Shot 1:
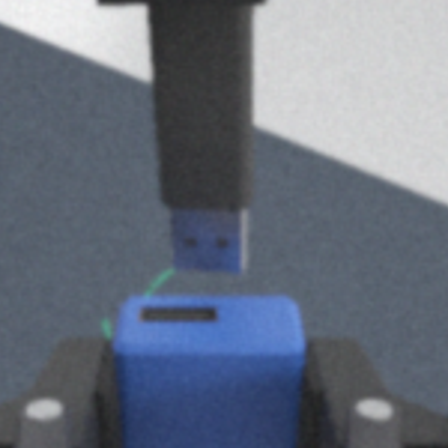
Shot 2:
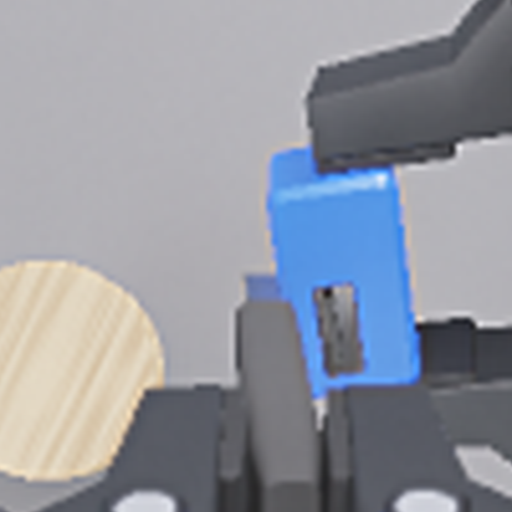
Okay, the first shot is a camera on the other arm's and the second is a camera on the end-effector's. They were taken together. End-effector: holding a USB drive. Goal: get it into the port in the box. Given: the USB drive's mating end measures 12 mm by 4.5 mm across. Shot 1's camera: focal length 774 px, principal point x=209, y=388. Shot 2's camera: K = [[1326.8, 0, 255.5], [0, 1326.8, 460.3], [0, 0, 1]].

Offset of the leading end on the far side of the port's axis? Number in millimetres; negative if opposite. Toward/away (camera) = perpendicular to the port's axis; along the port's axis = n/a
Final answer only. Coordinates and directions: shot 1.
9.5

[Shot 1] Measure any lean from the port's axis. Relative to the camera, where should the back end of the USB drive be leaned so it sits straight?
Away from the camera

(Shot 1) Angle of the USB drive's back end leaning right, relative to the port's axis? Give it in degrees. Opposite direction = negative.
-2

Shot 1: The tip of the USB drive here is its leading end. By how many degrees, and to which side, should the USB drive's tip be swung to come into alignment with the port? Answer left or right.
2 degrees, left

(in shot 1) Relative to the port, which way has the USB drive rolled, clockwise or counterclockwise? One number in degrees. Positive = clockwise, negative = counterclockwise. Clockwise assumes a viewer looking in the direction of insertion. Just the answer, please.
8

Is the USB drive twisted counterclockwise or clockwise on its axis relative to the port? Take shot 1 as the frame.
clockwise

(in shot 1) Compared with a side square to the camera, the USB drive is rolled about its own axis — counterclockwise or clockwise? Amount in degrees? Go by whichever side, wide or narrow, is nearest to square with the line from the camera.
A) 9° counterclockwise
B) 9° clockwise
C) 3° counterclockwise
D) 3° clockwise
B

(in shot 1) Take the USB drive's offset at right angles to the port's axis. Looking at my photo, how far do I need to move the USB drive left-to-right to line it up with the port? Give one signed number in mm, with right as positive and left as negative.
-5.3 mm

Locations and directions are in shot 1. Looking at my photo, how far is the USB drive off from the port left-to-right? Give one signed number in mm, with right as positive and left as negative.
+5.3 mm
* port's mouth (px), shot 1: x=178, y=314
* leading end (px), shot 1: x=209, y=265
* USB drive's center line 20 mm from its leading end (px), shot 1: x=205, y=152
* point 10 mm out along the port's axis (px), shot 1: x=176, y=258
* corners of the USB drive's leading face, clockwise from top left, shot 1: x=177, y=257, x=246, y=260, x=243, y=274, x=172, y=271
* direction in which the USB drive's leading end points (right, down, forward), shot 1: [0.03, 0.78, 0.63]
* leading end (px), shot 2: x=261, y=316
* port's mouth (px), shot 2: x=339, y=331
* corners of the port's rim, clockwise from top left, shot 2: x=314, y=290, x=351, y=284, x=363, y=371, x=327, y=376
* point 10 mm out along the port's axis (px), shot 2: x=342, y=360
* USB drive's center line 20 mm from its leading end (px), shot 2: x=270, y=380
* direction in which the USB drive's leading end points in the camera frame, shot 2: [-0.05, -0.47, 0.88]
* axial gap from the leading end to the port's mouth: 4.0 mm
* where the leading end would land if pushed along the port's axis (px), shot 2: x=262, y=306
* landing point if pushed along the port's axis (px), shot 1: x=209, y=286

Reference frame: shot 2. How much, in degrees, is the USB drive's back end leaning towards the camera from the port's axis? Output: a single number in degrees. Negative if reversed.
-1
